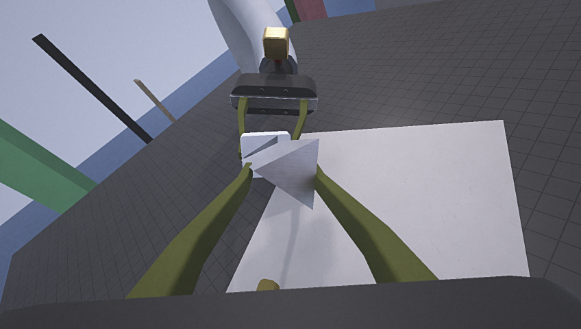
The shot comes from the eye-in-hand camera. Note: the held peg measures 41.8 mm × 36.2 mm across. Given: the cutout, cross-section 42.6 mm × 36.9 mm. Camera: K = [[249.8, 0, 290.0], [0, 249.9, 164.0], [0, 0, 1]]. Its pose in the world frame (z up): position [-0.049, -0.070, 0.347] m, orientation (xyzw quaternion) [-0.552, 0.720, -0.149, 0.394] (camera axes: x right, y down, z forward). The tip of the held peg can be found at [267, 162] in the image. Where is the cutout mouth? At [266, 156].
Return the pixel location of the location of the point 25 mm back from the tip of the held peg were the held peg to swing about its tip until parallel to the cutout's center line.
[268, 169]
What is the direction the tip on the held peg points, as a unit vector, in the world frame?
[0.78, 0.42, -0.47]
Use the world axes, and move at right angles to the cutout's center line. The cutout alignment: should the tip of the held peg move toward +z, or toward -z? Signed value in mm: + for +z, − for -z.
-1.1
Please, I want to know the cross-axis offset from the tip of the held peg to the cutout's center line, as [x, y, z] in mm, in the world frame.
[-0.5, 0.2, -1.1]
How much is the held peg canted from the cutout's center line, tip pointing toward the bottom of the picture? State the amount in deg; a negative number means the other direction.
+10
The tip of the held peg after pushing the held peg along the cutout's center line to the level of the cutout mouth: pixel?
[266, 155]
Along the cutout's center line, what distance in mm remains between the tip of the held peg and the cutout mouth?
Hard to tell when looking along the axis: probably 6 to 33 mm. A side view would help.
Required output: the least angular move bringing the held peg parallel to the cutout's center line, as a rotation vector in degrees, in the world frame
[-4, -6, -11]
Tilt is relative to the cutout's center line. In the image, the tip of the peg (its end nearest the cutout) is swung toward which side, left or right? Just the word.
left
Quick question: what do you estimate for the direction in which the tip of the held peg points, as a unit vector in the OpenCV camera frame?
[-0.26, -0.08, 0.96]
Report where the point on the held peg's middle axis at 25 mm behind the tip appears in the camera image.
[272, 164]
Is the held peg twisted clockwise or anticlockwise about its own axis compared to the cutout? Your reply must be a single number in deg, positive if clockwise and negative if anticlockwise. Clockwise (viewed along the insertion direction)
+9
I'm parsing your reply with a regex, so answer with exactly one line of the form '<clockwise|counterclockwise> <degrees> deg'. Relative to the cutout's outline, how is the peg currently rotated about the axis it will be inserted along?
clockwise 9 deg
